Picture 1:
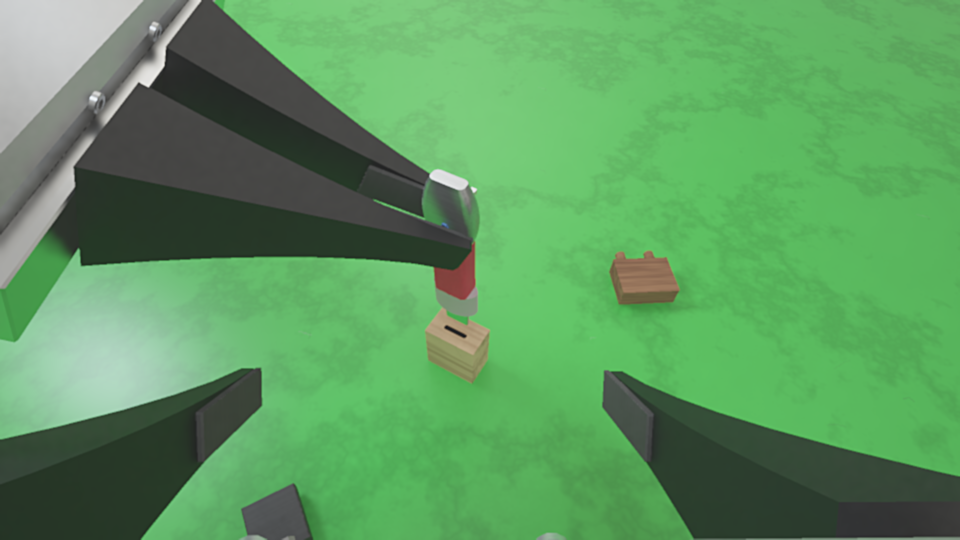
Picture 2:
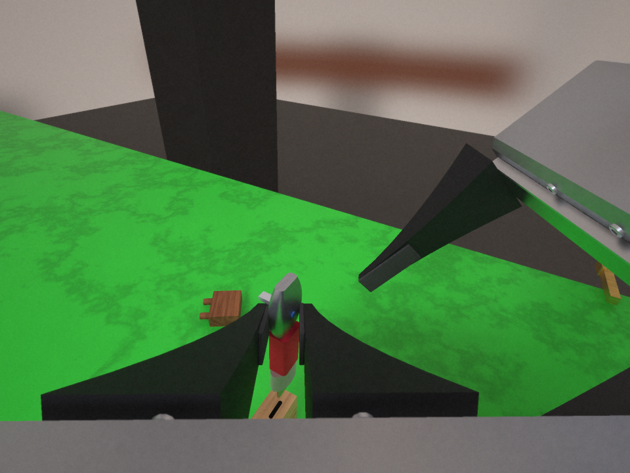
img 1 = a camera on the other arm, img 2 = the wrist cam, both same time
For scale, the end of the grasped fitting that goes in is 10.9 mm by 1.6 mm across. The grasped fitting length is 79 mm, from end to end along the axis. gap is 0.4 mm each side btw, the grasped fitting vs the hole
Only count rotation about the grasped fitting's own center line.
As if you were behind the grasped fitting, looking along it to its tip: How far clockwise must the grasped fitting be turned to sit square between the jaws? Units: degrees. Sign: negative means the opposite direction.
-30
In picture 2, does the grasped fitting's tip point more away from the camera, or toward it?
away
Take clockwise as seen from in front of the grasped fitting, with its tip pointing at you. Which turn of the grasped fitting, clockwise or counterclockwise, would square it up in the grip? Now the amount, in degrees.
30° clockwise
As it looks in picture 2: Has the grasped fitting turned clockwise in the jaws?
yes
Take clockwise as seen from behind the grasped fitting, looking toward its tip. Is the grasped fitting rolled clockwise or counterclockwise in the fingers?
clockwise
